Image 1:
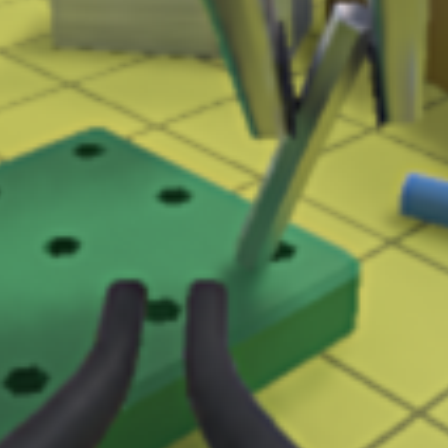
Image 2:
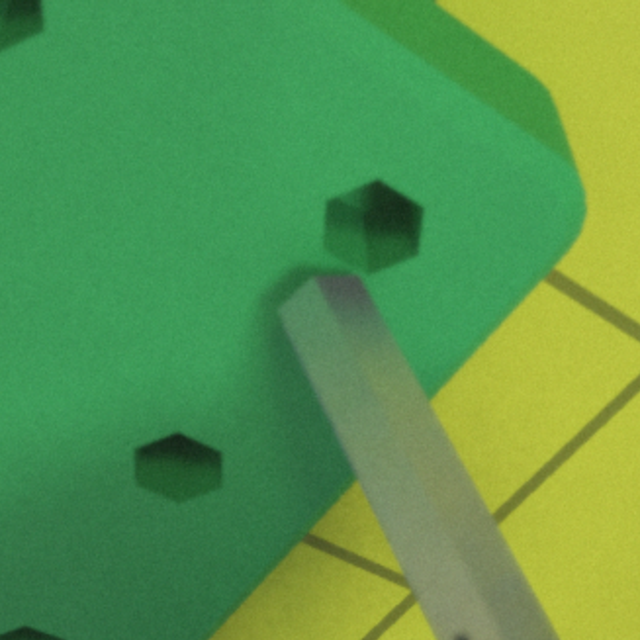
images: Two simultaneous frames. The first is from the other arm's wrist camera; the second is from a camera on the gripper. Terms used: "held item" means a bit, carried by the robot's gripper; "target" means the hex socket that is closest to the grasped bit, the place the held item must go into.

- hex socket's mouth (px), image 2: [373, 228]
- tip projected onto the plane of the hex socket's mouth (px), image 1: [250, 264]
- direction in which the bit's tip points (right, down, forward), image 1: [-0.30, 0.63, 0.71]
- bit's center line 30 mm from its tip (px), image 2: [485, 619]

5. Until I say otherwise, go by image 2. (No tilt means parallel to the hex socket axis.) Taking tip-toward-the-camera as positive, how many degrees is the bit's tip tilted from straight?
11 degrees

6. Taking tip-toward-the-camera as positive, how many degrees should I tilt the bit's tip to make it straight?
-11 degrees

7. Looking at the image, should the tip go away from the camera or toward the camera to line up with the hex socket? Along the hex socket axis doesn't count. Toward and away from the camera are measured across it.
toward

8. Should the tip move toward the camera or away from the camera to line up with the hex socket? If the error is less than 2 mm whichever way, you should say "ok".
toward
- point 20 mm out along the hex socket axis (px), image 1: [277, 158]

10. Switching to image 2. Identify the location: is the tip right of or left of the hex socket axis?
left

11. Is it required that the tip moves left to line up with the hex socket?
no
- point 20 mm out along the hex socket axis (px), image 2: [388, 396]

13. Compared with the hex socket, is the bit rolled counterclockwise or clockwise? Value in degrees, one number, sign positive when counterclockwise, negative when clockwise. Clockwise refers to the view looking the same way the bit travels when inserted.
+19

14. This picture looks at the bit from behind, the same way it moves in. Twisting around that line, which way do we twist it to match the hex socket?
Clockwise.
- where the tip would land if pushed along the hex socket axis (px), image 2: [321, 293]
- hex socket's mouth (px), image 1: [276, 250]
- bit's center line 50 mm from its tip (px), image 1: [342, 50]
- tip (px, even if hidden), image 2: [322, 304]

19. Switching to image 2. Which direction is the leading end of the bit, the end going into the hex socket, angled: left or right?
left

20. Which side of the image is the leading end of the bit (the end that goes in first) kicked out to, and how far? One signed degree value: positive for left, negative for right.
19°
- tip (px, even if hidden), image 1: [250, 258]

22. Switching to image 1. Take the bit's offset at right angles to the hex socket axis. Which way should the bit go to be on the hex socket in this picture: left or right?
right

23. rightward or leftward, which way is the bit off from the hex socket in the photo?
leftward

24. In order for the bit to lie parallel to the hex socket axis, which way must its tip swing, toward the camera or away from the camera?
toward
